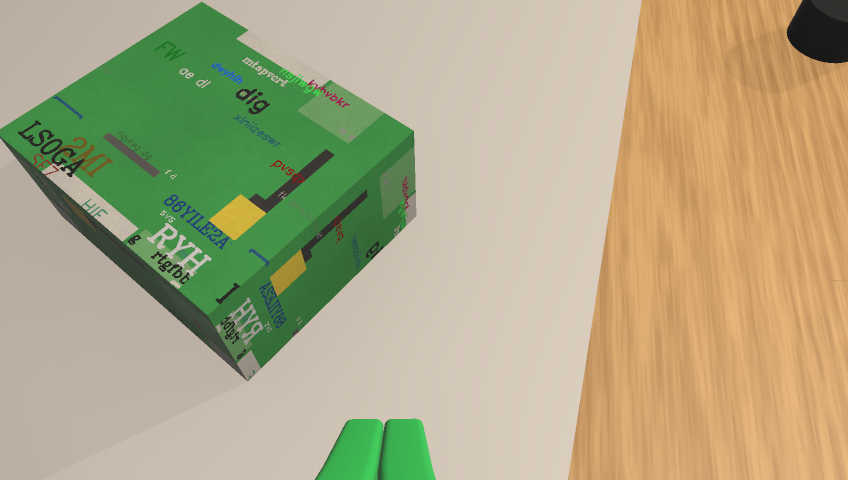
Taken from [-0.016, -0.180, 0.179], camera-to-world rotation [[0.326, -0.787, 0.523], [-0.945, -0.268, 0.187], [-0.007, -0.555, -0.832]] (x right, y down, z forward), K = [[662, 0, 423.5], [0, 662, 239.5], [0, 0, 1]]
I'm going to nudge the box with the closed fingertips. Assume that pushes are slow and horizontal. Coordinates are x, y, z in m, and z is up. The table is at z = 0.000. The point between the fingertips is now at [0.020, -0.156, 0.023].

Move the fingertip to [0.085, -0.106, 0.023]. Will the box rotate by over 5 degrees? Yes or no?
Yes

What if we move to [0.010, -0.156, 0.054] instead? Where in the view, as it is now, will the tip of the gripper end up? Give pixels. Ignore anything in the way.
[355, 469]

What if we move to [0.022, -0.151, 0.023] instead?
[366, 446]
